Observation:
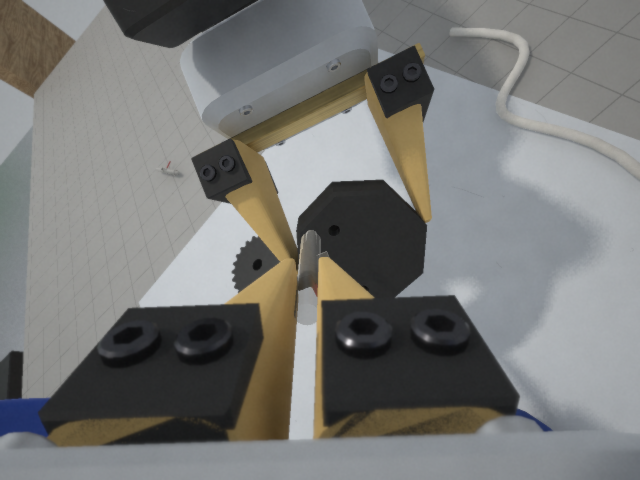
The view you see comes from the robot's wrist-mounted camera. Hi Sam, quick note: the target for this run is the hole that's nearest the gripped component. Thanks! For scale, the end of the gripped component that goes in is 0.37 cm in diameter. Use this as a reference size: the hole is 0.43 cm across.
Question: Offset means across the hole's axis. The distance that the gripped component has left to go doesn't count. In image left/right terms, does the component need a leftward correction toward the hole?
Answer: No

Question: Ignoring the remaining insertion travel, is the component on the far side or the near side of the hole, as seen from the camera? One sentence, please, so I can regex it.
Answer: It is on the near side.

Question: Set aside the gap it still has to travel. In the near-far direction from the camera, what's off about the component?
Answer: It's too near the camera.

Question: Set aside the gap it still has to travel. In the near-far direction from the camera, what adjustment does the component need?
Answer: Move it farther from the camera.
